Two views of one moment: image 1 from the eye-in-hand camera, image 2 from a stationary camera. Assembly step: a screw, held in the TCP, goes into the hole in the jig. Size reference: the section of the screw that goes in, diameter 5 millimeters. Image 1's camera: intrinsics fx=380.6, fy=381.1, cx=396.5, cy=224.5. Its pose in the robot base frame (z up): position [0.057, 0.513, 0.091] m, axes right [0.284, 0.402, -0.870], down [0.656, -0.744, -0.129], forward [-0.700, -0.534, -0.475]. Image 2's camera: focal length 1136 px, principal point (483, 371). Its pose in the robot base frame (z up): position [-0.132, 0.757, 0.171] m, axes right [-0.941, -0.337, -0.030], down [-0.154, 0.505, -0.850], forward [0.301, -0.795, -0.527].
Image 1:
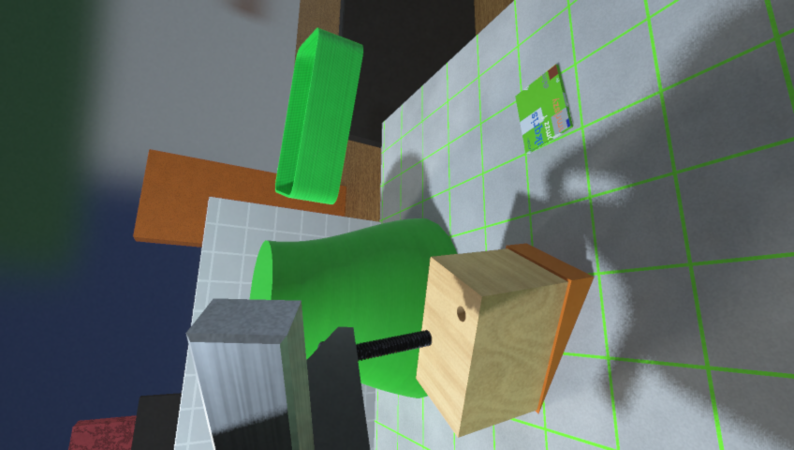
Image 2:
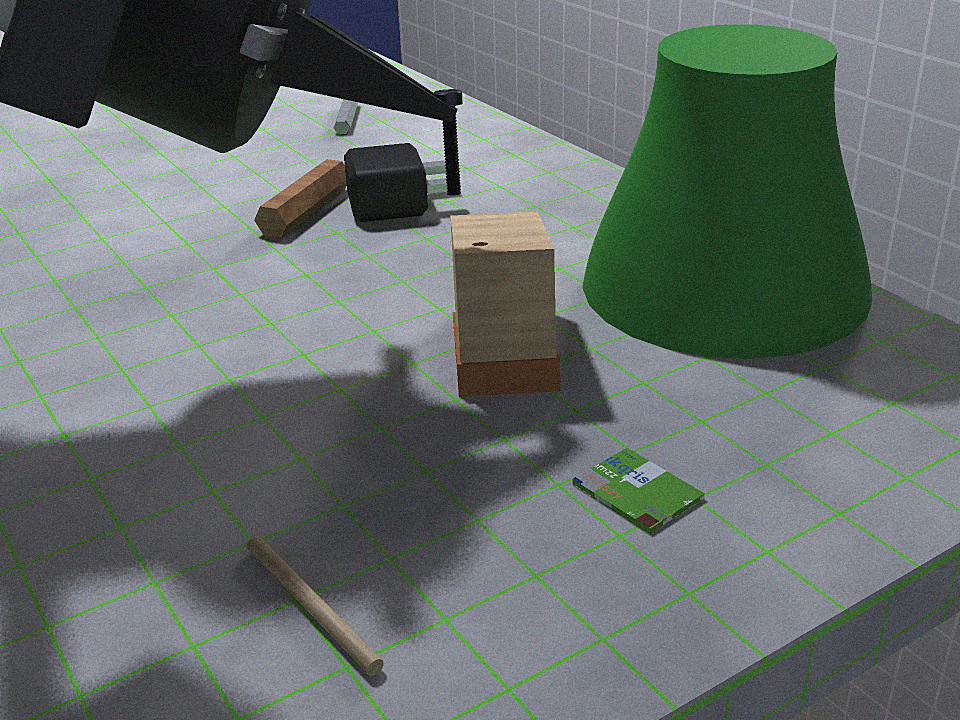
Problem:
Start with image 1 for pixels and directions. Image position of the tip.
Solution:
(428, 337)
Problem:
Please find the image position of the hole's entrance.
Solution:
(461, 313)
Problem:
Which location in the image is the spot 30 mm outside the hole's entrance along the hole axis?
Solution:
(381, 328)
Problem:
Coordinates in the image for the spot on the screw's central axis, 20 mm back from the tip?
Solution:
(368, 350)
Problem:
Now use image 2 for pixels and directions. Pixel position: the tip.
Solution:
(454, 193)
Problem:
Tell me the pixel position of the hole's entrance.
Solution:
(480, 244)
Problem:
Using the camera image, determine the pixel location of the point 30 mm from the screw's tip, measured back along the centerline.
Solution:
(448, 102)
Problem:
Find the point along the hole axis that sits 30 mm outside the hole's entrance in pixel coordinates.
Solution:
(476, 155)
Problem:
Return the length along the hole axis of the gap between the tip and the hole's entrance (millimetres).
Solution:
17.4 mm
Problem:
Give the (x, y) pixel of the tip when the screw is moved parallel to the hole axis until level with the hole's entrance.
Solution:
(456, 244)
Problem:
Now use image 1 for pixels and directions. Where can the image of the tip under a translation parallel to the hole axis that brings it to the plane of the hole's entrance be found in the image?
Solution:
(474, 328)
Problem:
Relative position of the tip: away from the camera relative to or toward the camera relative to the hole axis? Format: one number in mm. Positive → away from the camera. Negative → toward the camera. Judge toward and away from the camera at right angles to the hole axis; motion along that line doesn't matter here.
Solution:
-5.9
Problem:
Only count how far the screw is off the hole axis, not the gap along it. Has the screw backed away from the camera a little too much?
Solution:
No
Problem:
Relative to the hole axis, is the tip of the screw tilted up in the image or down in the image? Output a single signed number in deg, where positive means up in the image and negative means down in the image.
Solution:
0
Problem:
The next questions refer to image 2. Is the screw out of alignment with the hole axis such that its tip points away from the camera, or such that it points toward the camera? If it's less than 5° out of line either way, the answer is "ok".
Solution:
ok
